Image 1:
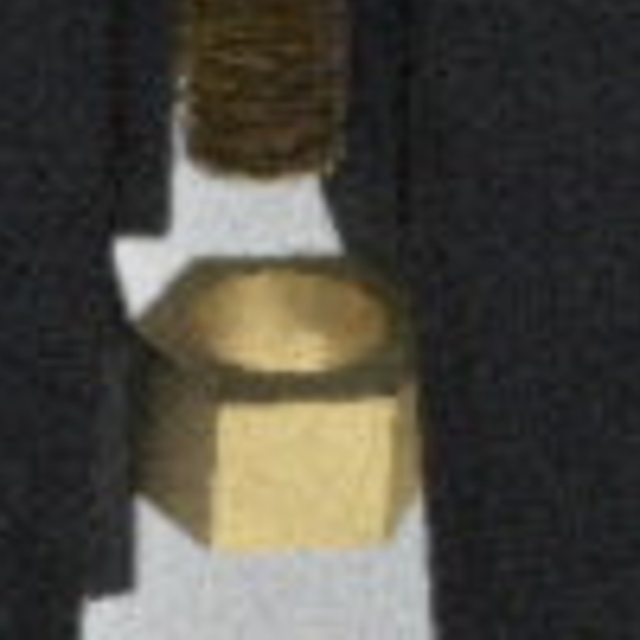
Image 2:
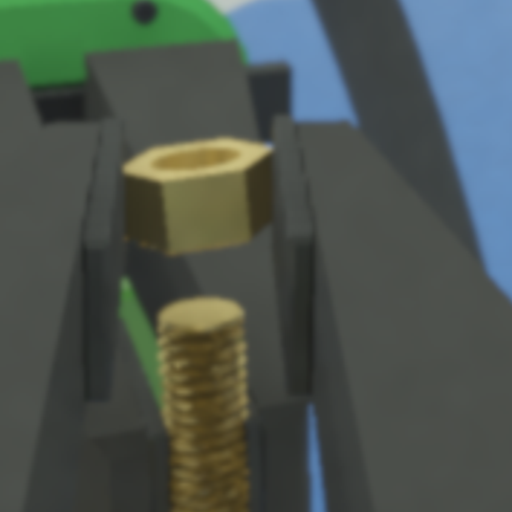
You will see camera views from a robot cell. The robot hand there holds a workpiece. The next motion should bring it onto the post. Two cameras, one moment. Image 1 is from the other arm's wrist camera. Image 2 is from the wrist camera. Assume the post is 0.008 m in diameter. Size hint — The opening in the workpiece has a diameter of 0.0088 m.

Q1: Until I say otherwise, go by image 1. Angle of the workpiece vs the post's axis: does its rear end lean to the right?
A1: No

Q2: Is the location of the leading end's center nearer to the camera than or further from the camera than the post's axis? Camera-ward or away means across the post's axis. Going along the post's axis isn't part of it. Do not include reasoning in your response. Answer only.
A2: Nearer

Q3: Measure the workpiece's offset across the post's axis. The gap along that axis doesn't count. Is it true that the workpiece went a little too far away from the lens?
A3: No
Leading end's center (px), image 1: (287, 320)
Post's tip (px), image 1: (266, 147)
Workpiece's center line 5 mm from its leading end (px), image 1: (281, 429)
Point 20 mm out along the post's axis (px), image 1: (270, 572)
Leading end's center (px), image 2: (202, 230)
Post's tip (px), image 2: (201, 312)
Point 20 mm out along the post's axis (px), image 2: (194, 98)
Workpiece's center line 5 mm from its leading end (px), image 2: (197, 177)
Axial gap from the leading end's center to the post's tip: 7 mm
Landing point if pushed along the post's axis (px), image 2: (205, 304)
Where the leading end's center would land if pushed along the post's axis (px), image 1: (286, 167)
